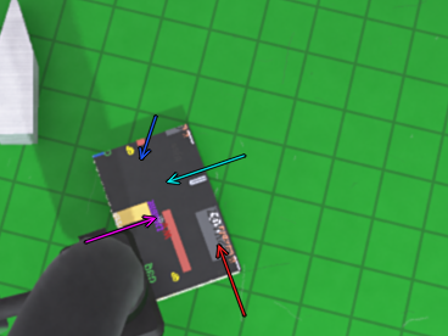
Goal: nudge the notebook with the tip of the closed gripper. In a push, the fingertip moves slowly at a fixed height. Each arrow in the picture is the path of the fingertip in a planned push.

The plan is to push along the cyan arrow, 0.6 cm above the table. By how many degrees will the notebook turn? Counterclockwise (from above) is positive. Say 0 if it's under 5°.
18
